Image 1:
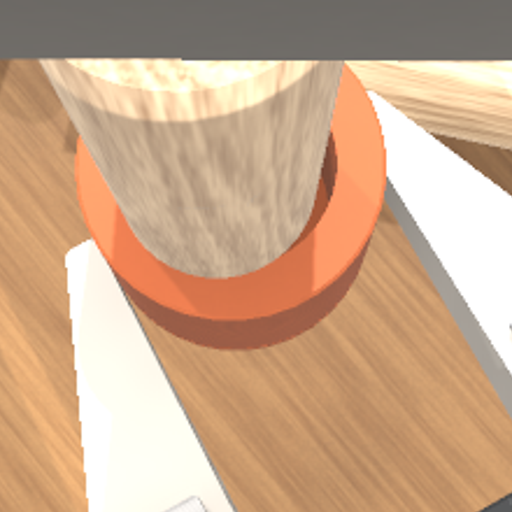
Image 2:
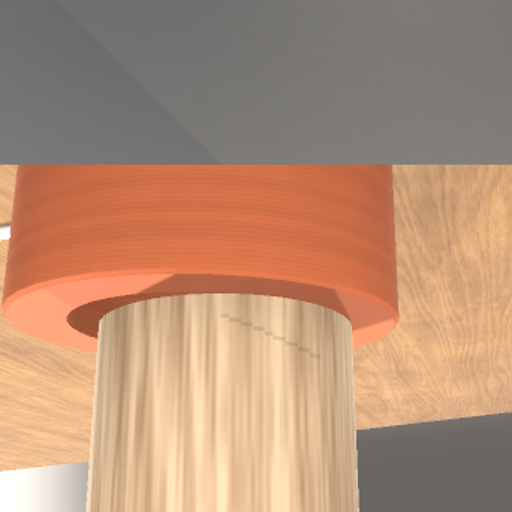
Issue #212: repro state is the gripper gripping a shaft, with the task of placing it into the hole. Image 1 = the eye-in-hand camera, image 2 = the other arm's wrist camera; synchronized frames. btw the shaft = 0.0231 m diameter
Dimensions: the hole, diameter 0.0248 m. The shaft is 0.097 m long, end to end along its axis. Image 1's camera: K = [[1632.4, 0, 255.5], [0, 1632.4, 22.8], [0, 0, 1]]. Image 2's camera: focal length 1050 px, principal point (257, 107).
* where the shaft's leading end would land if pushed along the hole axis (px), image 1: (217, 179)
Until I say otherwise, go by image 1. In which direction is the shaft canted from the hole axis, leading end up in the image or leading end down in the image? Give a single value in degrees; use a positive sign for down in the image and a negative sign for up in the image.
-2.2
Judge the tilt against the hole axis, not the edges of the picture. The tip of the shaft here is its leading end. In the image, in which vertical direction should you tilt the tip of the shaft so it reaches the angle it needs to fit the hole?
Down
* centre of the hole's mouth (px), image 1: (230, 162)
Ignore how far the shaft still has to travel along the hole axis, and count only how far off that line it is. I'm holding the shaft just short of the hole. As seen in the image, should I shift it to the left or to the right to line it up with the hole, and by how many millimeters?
To the right, 1.5 mm
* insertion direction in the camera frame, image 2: [0.01, -0.91, 0.41]
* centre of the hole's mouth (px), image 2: (201, 325)
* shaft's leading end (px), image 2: (225, 329)
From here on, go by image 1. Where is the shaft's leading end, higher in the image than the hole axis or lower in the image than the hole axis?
lower
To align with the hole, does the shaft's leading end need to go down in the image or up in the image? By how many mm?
up, 2.0 mm
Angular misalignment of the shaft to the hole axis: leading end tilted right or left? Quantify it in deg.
left, 0.5°
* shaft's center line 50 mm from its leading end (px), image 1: (203, 81)
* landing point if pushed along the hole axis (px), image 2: (225, 323)
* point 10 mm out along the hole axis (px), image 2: (197, 437)
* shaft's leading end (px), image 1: (217, 178)
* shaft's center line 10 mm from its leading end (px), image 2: (223, 442)
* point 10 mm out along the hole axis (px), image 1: (228, 143)
